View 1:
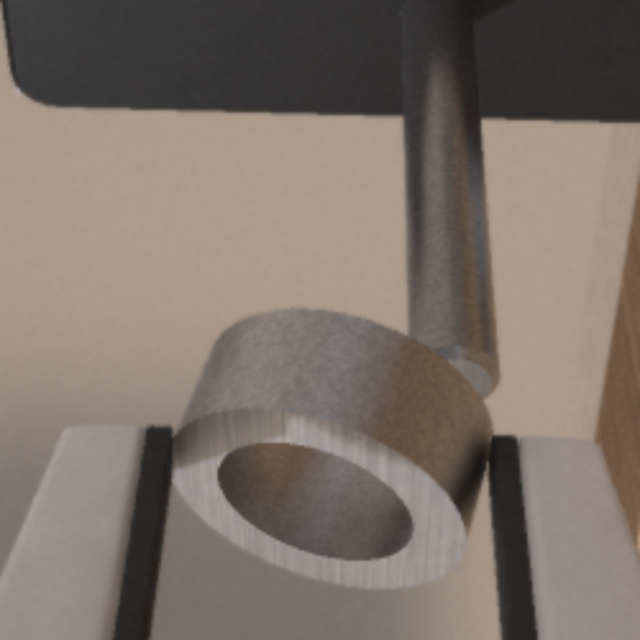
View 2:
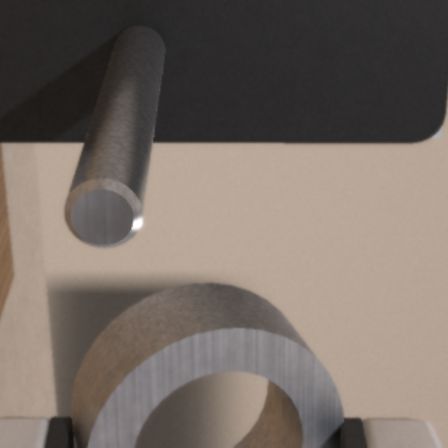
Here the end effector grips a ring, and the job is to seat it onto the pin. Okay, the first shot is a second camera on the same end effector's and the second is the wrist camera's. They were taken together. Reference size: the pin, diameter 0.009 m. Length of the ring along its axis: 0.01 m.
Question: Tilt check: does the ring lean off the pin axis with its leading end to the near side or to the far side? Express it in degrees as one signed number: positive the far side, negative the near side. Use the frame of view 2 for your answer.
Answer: 9

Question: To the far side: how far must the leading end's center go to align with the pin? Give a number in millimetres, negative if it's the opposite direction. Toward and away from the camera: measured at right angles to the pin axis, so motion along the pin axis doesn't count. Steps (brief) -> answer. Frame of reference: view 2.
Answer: View 2: leading end at (192, 394), pin at (102, 217)
View 1: leading end at (349, 402), pin at (454, 384)
Let g be the gap along the axis, d the offset away from view 2's camera, and s the offset to the right in view 2
s ≈ 11.8 mm
In view 2 it looks 15.9 mm out along the axis: 0.48 g + 0.87 d - 0.1 s = 15.9
In view 1 it looks 1.2 mm out along the axis: 0.75 g - 0.65 d - 0.14 s = 1.2
Solving: g = 14.1 mm, d = 11.9 mm
Answer: -11.9

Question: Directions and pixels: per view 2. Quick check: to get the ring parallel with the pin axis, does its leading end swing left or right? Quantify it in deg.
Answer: 14 deg right
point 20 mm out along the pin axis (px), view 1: (462, 556)
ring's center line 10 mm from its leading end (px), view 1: (315, 501)
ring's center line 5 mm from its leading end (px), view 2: (204, 421)
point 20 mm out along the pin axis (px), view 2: (79, 319)
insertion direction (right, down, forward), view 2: [0.00, -0.36, 0.93]
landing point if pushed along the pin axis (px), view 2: (193, 316)
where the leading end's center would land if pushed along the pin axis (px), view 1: (351, 285)
